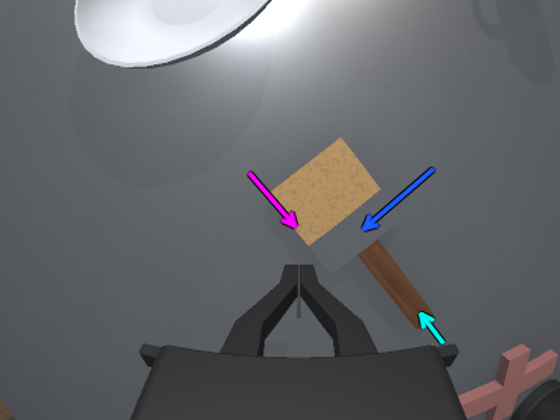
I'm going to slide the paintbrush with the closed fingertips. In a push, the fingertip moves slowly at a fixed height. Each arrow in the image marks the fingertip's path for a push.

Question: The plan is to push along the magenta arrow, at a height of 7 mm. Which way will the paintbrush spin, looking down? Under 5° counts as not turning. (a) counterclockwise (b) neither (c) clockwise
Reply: a
